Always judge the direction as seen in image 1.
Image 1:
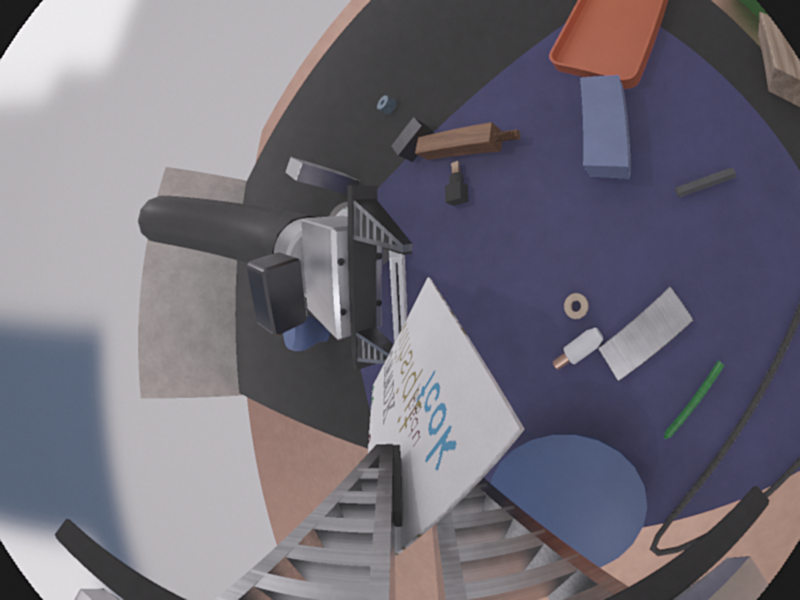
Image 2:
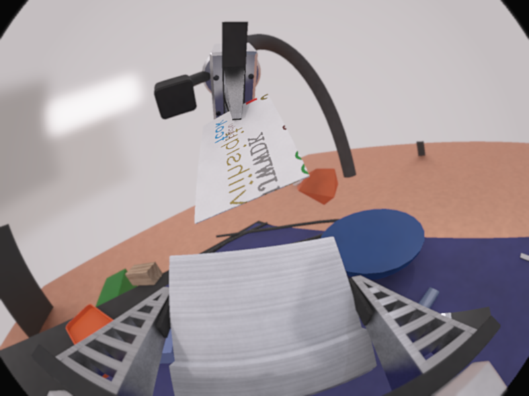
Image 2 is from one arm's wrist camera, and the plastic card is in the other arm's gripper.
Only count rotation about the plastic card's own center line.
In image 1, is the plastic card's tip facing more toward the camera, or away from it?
away
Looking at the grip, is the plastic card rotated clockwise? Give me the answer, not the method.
yes
